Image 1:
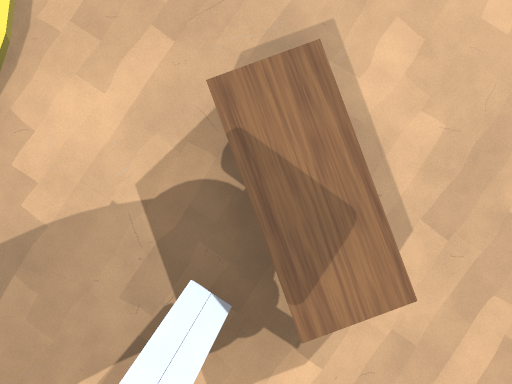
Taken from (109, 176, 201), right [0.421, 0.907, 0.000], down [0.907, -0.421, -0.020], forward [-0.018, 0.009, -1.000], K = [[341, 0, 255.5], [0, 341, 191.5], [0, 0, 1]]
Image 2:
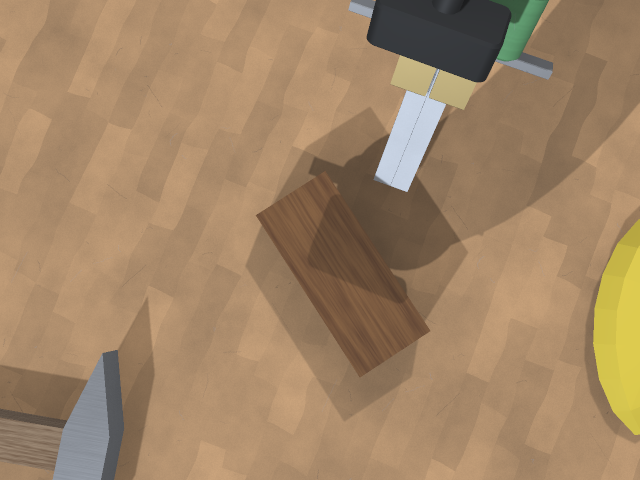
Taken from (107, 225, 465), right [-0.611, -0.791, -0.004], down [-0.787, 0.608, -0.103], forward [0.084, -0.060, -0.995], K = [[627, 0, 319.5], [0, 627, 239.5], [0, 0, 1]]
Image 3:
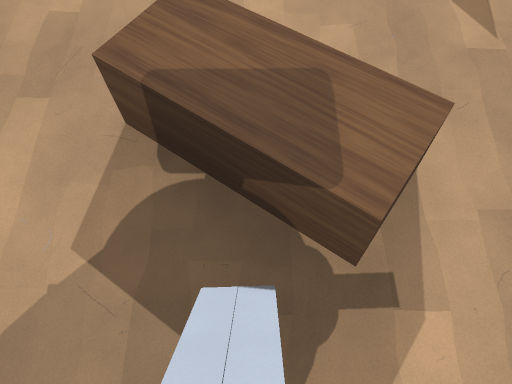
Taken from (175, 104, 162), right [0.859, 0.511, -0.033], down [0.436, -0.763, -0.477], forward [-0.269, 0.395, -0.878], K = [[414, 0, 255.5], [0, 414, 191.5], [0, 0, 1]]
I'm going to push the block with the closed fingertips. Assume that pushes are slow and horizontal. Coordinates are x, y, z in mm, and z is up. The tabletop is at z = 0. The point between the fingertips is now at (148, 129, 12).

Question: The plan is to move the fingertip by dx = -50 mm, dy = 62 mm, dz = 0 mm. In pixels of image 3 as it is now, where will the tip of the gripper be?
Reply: (218, 127)

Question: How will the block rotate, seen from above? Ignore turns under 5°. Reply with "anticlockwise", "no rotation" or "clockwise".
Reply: clockwise
